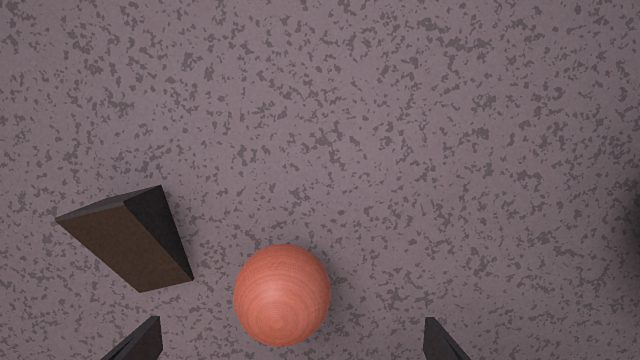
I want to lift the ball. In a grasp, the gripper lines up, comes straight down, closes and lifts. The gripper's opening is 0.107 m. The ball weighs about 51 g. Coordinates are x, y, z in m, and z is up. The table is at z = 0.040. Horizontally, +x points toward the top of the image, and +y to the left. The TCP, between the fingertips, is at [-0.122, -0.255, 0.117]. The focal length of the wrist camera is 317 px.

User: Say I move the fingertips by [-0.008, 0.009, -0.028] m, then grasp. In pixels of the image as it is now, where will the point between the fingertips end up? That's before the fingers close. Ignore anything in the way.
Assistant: [280, 310]

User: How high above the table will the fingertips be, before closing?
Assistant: 0.050 m

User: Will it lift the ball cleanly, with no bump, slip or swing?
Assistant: No.

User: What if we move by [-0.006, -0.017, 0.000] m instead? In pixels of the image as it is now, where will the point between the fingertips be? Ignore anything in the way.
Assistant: [333, 346]

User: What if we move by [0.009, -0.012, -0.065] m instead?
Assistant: [321, 248]
